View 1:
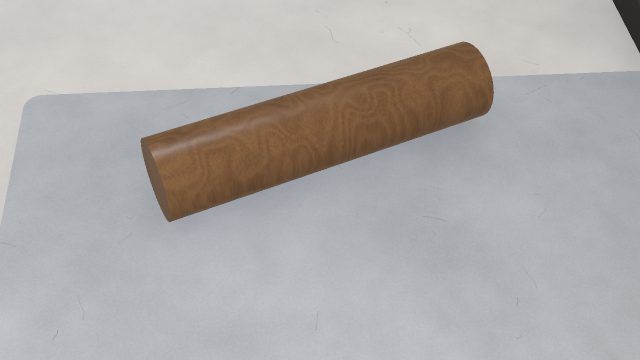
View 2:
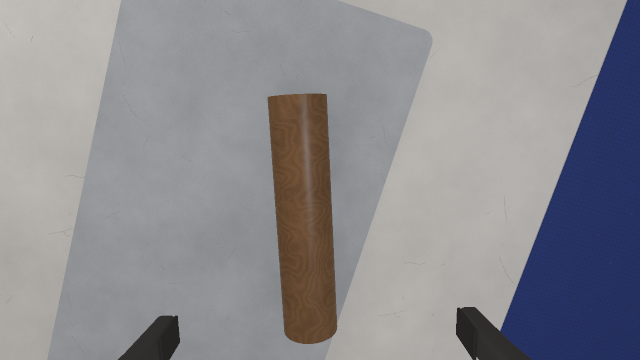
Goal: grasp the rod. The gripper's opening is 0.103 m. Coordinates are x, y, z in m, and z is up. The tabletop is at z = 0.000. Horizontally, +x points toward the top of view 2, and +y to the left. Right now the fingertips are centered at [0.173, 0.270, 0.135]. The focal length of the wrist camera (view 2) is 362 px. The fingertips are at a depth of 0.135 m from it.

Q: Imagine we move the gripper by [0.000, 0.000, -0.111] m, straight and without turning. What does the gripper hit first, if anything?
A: Nothing

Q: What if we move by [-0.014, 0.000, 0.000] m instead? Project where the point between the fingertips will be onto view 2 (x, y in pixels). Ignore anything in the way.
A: [318, 358]

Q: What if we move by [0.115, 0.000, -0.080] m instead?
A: [316, 44]

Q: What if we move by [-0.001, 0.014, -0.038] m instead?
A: [287, 281]

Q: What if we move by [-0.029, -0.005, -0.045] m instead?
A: [327, 327]
